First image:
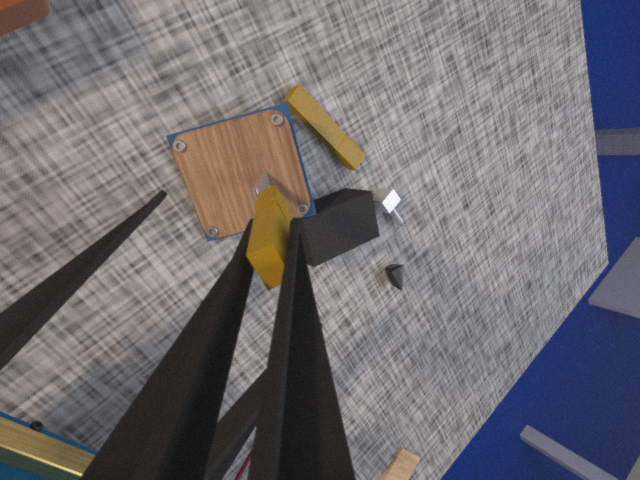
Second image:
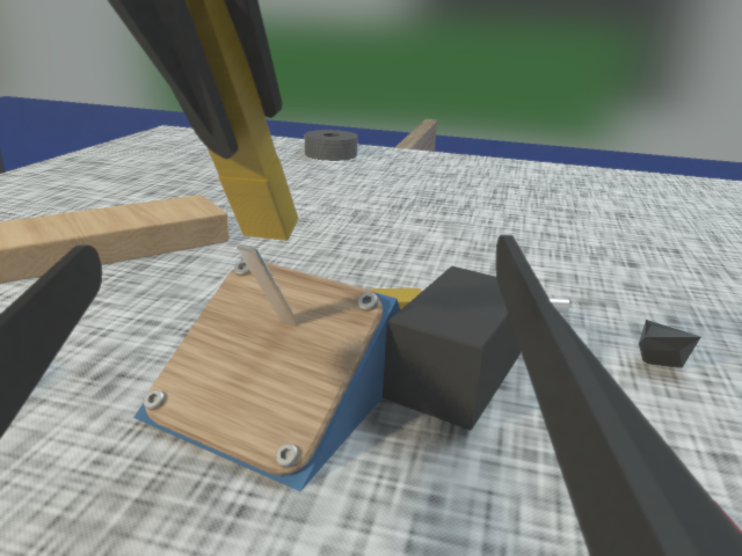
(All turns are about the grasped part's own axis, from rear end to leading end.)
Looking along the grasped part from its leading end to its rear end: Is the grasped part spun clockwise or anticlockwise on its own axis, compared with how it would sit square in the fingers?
clockwise
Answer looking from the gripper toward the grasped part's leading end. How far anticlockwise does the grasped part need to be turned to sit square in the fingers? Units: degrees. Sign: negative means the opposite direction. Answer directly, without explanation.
-23
